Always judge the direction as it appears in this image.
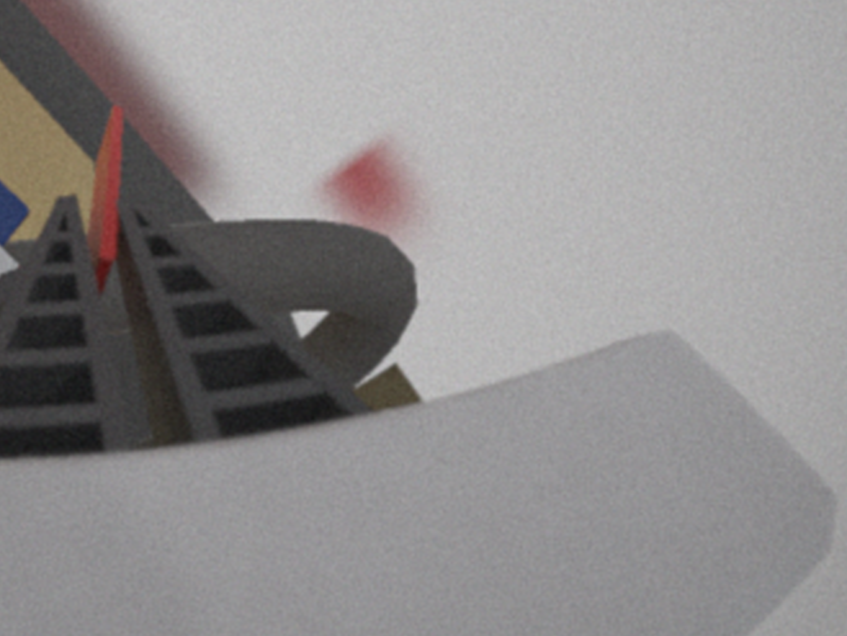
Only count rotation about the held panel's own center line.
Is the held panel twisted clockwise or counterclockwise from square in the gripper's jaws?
clockwise
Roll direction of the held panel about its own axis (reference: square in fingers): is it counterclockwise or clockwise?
clockwise
